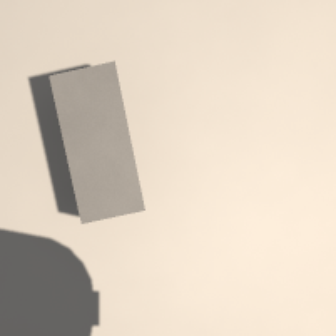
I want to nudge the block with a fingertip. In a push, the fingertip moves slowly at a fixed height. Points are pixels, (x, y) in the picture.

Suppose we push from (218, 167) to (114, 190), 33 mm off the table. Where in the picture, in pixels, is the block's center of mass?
(98, 146)

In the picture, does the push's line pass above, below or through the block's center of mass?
Below it

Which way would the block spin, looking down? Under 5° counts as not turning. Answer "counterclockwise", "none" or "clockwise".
clockwise
